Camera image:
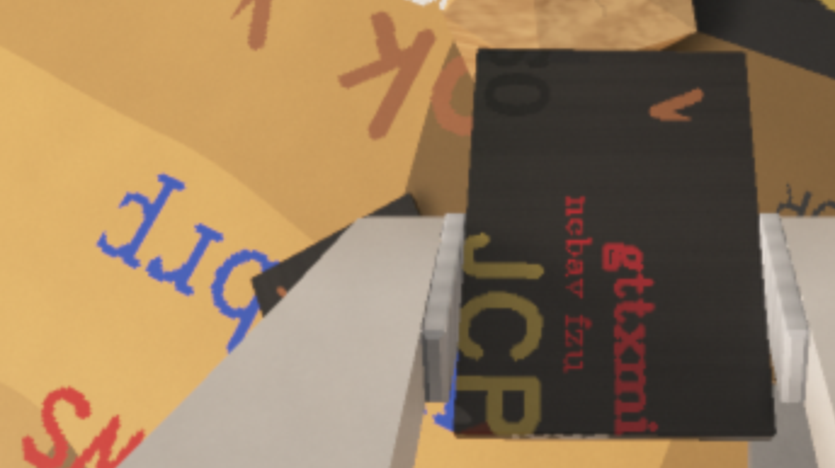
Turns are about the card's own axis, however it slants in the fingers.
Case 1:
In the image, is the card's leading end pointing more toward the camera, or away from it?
away
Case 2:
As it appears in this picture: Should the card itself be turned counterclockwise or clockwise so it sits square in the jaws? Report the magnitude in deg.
counterclockwise, 1.8°
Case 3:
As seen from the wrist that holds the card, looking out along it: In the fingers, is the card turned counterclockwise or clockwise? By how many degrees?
clockwise, 1.8°
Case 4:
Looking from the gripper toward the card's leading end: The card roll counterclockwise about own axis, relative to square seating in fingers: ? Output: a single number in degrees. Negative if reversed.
-1.8
